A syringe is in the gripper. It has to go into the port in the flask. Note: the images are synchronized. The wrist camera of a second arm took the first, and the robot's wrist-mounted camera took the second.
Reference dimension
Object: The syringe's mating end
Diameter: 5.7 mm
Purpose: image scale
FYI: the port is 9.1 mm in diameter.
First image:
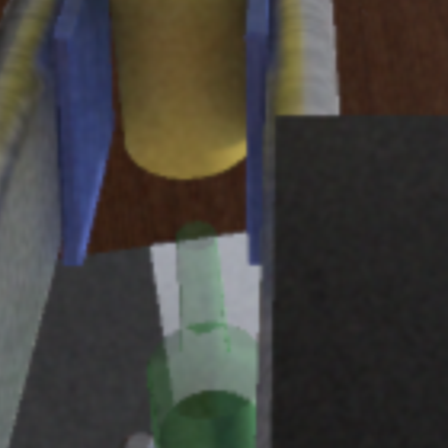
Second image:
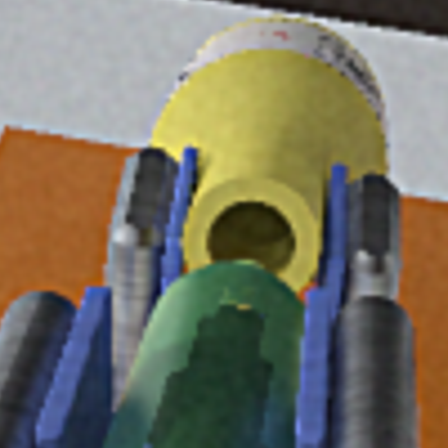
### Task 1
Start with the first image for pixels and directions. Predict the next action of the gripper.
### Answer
It's lined up and straight, so guide it straight in.
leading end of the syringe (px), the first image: (196, 235)
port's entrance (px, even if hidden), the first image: (190, 133)
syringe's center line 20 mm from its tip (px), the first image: (206, 358)
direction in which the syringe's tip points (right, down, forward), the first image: [-0.03, -0.86, -0.51]
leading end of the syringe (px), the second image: (244, 282)
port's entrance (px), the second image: (251, 243)
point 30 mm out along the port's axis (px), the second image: (233, 319)
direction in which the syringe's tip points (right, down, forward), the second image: [0.00, -0.22, 0.98]
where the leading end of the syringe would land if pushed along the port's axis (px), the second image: (252, 247)
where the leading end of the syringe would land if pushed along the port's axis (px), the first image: (188, 135)
